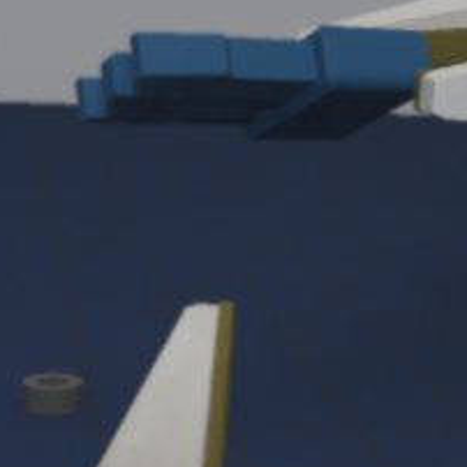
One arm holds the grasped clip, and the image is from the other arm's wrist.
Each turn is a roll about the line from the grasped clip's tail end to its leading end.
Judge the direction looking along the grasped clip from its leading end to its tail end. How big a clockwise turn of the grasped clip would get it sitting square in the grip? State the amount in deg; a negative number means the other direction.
30
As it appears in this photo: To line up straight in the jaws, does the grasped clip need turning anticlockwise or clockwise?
Clockwise
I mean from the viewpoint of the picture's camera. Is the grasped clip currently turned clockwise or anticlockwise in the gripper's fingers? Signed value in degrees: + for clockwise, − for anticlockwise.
-30
